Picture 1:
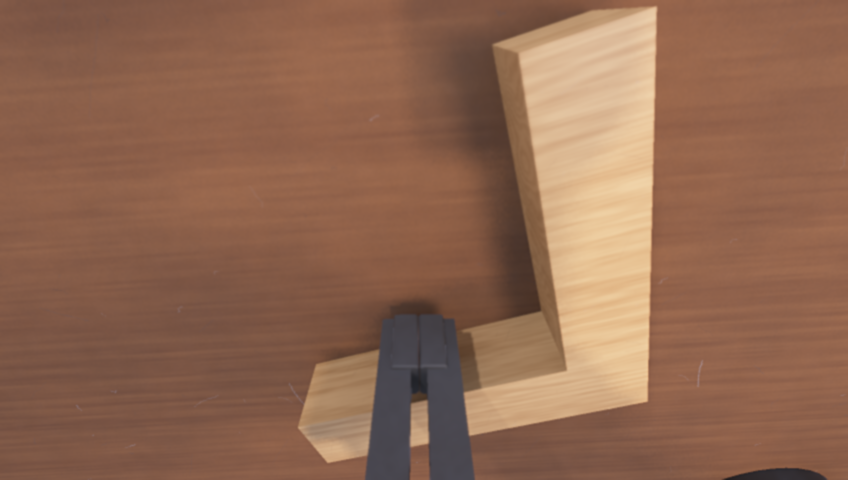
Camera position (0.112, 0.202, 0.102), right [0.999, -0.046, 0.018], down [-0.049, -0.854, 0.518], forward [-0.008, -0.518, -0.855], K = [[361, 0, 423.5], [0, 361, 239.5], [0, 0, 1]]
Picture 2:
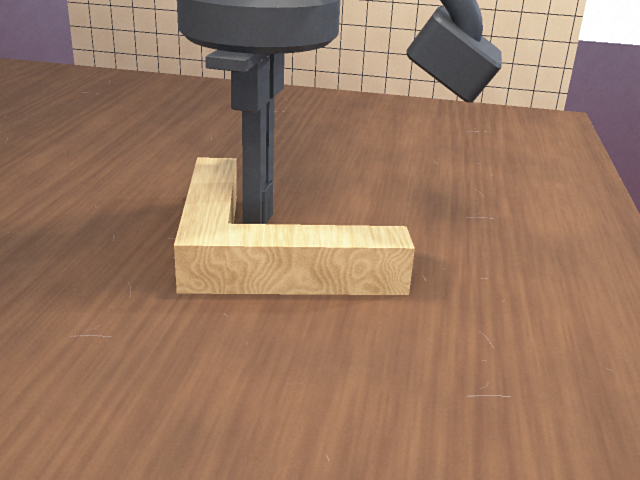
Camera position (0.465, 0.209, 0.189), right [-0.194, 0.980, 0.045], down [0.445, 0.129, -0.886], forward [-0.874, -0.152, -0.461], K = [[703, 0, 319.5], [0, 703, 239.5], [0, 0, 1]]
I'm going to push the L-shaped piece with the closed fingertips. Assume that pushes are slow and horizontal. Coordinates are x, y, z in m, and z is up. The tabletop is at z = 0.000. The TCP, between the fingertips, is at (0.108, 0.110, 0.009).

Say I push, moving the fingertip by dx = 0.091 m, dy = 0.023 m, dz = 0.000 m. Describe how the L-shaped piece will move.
It slides along with almost no turn.

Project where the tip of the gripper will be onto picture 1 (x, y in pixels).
(699, 262)

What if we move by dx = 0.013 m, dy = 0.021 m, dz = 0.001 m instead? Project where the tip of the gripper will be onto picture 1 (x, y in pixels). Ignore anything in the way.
(456, 281)
